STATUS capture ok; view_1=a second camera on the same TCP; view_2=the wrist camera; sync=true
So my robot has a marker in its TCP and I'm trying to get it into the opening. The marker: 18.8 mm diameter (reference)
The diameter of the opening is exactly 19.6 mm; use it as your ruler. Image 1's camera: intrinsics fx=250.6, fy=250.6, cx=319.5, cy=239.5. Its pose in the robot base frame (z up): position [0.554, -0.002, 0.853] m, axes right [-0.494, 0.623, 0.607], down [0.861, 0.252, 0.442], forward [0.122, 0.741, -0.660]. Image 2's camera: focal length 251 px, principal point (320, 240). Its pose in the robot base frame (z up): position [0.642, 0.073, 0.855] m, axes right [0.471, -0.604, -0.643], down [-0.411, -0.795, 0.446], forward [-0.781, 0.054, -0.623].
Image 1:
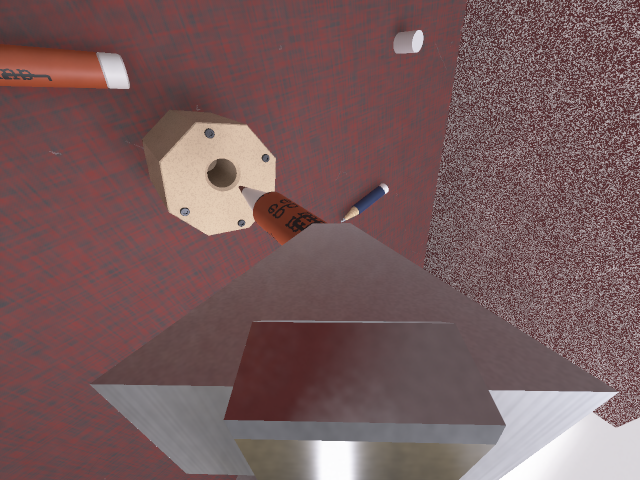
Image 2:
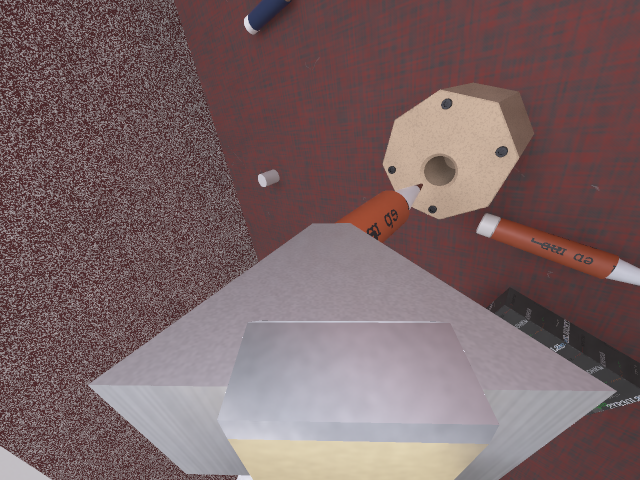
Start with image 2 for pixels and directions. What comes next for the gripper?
It's lined up and straight, so push it straight in.
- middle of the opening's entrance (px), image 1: (223, 174)
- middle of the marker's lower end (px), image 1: (240, 187)
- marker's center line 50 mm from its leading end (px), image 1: (283, 219)
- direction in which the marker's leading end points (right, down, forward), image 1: [-0.61, -0.44, 0.66]
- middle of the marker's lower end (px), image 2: (421, 185)
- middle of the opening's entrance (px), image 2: (438, 172)
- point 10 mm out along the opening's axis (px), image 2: (432, 176)
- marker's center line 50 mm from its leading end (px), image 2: (377, 219)
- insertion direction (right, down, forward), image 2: [0.64, -0.45, 0.62]
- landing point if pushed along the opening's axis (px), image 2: (438, 171)
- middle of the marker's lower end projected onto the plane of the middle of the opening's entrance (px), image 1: (223, 174)
